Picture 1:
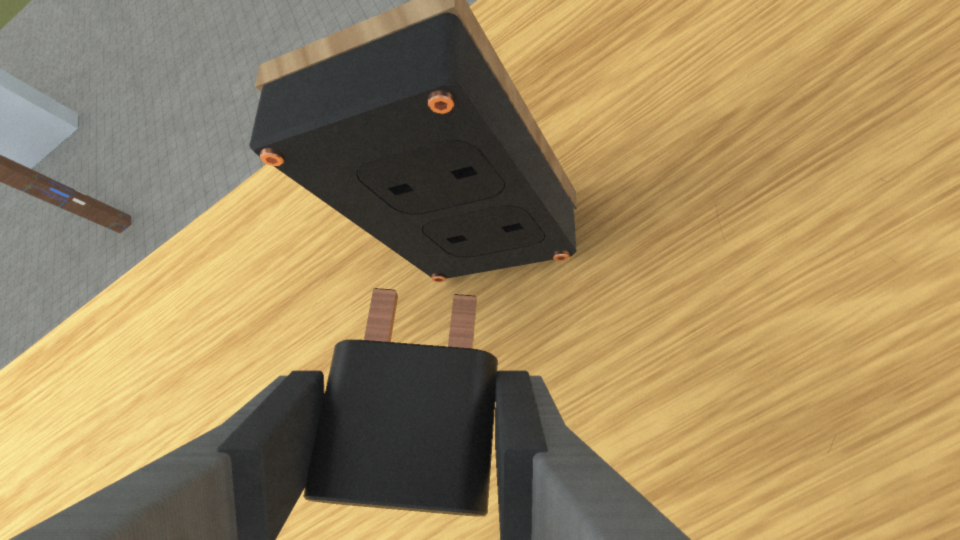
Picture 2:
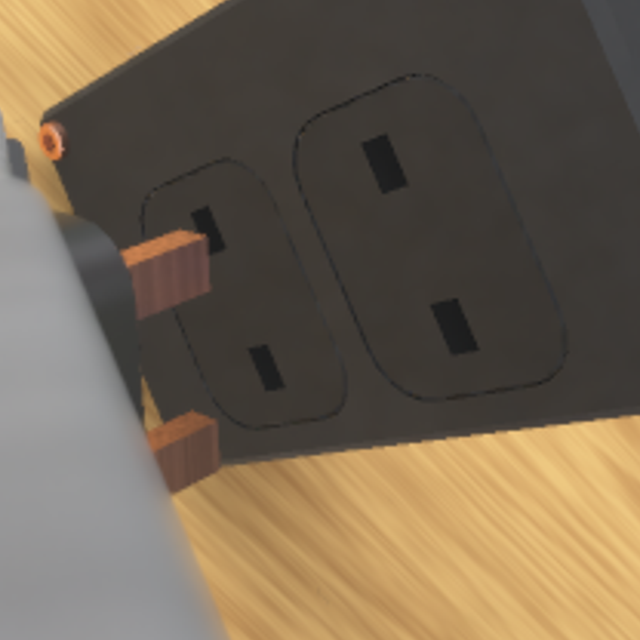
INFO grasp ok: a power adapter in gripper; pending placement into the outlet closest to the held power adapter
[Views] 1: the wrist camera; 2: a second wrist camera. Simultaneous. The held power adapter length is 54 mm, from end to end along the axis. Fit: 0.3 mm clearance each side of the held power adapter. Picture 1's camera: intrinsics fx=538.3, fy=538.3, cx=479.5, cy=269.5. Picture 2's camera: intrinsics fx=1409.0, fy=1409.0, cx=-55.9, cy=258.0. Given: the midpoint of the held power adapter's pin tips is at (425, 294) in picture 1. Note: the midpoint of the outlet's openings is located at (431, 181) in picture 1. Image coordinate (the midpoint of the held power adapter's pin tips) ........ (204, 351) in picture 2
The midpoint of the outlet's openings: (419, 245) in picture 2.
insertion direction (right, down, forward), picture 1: [0.01, -0.92, 0.40]
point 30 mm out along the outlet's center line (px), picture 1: (426, 272)
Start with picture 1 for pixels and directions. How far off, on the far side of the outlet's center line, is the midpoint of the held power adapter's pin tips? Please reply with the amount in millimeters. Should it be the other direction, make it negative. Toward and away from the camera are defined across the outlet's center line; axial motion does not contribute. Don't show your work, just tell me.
0
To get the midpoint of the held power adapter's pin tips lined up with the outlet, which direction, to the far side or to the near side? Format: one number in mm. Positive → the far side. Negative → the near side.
0
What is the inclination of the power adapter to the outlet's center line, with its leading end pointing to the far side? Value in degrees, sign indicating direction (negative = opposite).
2.4
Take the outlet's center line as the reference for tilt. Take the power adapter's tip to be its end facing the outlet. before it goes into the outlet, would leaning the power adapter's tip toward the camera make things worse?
no
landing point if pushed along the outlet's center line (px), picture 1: (431, 181)
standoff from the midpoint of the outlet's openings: 36 mm
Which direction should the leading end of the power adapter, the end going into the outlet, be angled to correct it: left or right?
left
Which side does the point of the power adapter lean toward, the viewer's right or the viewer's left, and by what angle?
The viewer's right, 4.2°
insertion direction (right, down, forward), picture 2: [0.82, -0.33, 0.47]
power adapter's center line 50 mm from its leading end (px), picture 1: (398, 489)
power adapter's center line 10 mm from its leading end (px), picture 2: (139, 379)
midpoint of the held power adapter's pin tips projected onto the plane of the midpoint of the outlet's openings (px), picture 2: (419, 246)
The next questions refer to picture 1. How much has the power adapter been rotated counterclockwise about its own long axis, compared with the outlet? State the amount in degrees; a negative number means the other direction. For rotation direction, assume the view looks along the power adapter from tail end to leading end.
-25.4
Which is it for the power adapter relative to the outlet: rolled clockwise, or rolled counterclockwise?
clockwise
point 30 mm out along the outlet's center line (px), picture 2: (245, 330)
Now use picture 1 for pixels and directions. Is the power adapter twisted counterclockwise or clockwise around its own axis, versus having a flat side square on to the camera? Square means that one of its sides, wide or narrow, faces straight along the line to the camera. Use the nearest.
counterclockwise
